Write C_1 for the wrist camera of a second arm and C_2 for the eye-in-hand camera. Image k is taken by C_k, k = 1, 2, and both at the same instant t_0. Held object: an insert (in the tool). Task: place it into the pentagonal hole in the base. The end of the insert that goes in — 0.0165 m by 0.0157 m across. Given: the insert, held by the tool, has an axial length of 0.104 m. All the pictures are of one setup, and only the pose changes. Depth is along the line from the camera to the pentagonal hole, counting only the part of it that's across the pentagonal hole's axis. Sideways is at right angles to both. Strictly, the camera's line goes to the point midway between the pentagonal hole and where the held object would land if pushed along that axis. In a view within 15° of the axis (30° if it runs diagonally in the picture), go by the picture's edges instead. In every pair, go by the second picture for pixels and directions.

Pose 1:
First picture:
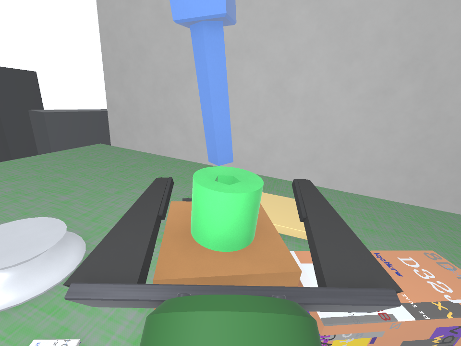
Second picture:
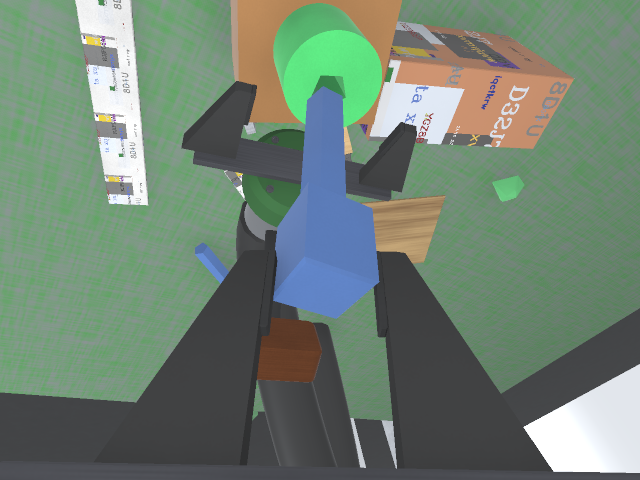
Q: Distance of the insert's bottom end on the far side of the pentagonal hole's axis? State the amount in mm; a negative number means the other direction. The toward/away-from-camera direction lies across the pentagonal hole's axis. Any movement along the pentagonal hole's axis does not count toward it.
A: -3

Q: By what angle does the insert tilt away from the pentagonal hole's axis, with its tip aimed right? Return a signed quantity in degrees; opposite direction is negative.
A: 13

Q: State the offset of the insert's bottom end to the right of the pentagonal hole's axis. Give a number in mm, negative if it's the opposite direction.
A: -4

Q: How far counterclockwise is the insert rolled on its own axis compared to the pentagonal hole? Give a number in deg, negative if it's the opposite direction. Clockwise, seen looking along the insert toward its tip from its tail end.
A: -21
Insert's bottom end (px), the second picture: (325, 103)
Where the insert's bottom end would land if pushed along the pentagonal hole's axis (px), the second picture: (319, 90)

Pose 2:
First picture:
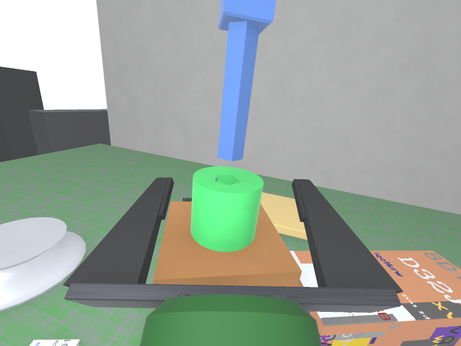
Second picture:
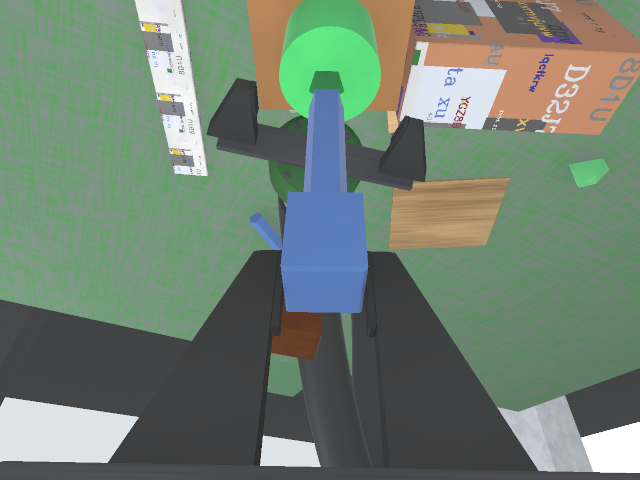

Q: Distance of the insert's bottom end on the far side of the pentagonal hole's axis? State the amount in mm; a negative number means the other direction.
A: 0

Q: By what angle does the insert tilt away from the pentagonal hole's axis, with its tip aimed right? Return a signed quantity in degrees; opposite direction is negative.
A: 0

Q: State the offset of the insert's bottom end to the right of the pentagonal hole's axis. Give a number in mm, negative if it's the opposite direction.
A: 0

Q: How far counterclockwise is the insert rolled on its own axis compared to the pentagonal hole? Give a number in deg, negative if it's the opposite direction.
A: 0

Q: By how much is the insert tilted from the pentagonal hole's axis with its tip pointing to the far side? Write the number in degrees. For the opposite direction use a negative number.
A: 0
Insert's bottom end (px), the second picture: (326, 103)
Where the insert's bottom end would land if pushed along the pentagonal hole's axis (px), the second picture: (326, 86)

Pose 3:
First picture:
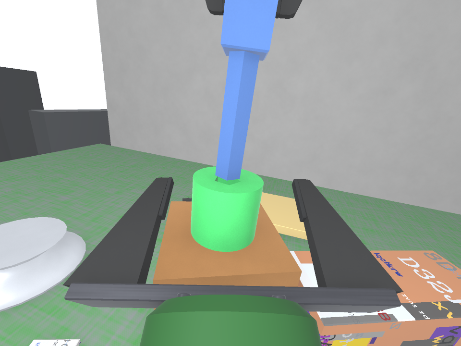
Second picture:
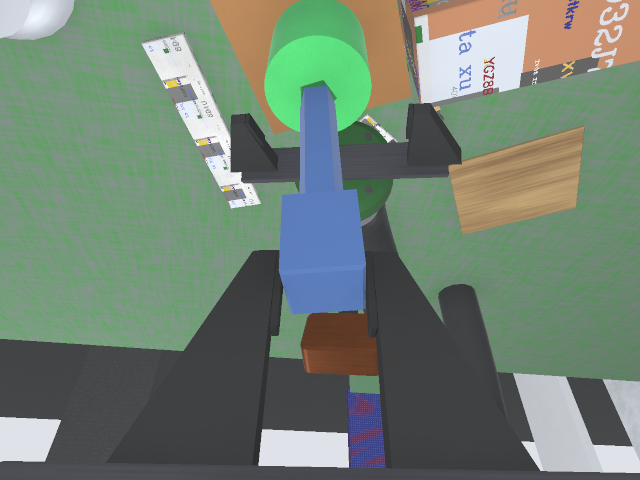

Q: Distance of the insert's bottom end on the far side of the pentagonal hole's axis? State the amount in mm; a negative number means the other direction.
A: 0

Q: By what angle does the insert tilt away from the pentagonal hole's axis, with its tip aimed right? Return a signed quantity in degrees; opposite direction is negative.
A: -2

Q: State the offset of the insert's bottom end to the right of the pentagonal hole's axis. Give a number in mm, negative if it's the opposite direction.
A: 0

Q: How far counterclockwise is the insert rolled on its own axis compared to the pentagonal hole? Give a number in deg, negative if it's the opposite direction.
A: -13

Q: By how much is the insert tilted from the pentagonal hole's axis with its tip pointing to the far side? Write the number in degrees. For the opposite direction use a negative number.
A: -1
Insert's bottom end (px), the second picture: (317, 100)
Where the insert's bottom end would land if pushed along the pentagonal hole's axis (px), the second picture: (317, 97)

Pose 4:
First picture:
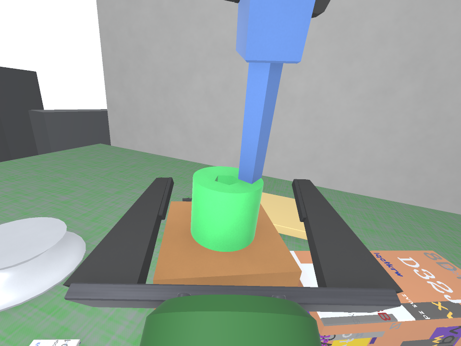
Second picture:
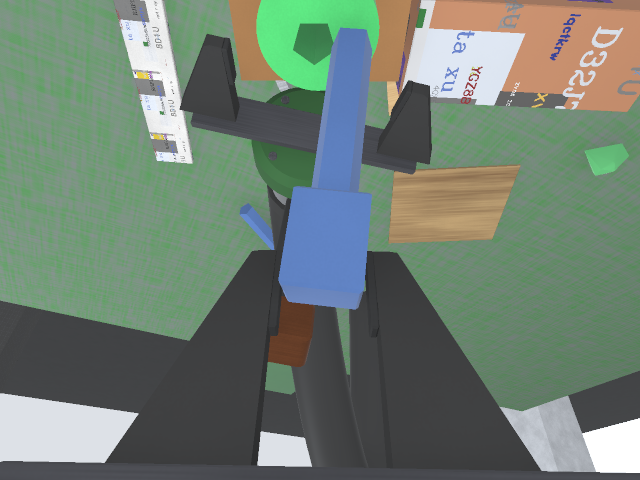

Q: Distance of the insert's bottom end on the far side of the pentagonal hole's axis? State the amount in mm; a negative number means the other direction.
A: -1

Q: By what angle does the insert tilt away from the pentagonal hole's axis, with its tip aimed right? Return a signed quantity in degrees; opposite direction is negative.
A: 7

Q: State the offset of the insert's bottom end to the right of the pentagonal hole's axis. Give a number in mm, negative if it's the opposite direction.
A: 15

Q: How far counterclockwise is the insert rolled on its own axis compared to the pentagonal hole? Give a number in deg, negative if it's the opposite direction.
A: 0

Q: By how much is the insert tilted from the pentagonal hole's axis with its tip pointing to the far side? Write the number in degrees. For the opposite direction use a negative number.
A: -19
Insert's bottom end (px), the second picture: (352, 43)
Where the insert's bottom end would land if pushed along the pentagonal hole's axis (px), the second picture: (352, 40)

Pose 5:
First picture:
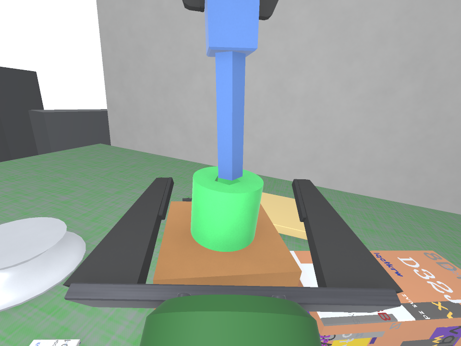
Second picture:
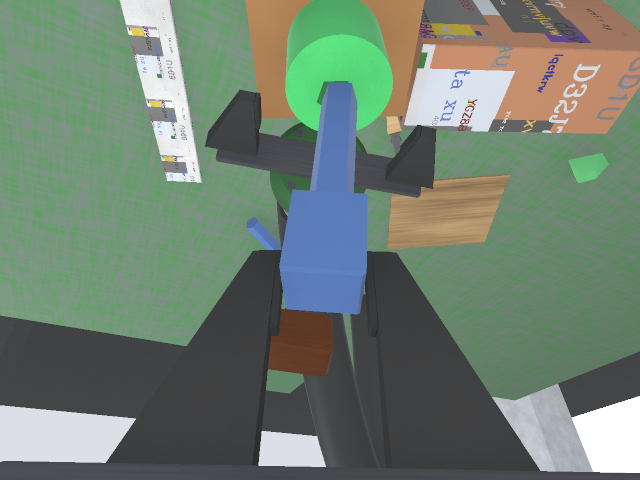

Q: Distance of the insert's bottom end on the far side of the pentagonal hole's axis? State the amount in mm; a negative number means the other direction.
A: -1

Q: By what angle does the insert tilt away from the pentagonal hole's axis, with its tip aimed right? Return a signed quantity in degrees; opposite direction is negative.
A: 6

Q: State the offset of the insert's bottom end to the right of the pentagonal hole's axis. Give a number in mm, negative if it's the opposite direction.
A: 2

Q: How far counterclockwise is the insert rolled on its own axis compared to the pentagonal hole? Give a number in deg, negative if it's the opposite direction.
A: 0

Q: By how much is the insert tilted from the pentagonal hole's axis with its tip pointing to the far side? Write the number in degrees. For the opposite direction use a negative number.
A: 0
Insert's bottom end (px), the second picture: (339, 96)
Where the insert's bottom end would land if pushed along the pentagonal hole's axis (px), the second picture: (339, 93)
